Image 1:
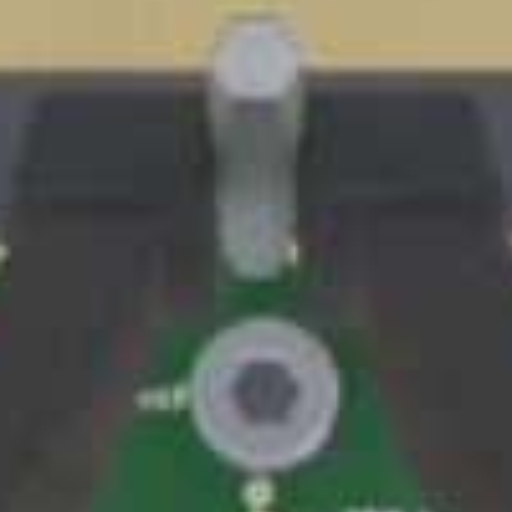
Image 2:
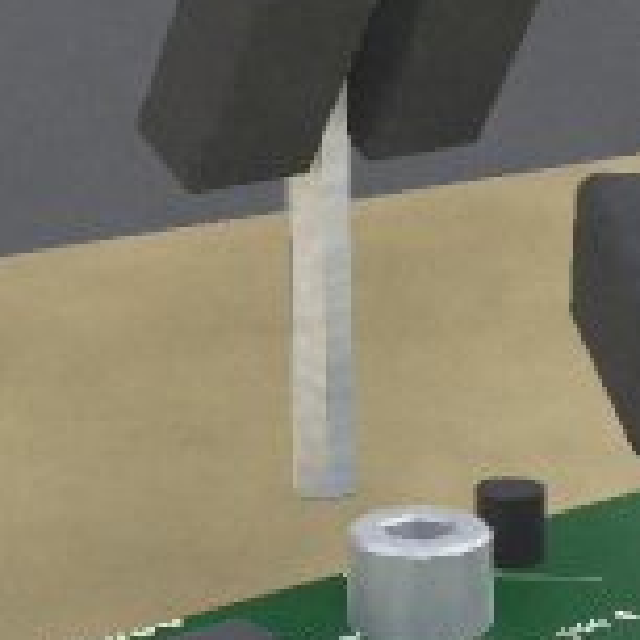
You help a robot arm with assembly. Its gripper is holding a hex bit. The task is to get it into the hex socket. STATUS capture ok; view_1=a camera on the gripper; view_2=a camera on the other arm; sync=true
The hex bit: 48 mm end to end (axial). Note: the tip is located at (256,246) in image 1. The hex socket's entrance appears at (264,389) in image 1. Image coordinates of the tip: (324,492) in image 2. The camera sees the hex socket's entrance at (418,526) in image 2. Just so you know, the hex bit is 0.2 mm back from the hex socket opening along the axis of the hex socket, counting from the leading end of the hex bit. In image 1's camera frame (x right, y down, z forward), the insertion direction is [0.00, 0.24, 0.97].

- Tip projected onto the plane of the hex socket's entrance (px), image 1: (256,246)
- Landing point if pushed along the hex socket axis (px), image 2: (324,494)
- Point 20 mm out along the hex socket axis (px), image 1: (265,344)
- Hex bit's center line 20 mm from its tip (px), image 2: (317,198)
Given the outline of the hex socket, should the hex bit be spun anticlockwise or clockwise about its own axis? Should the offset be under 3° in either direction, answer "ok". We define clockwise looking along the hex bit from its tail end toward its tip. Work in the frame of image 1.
ok
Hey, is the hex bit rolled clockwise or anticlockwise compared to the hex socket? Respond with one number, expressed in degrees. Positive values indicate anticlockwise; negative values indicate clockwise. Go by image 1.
0
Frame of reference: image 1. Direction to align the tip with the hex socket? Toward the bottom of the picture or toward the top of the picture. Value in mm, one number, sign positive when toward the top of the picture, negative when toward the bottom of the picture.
-9.2
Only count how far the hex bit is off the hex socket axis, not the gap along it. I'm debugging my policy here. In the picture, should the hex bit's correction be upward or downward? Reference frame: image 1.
Downward
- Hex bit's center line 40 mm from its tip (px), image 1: (255,96)
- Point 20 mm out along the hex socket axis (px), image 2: (414,221)
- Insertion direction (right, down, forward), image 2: [0.04, 0.98, 0.20]
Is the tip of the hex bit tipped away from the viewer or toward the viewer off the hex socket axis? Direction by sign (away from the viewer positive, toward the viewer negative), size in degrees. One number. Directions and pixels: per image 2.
0
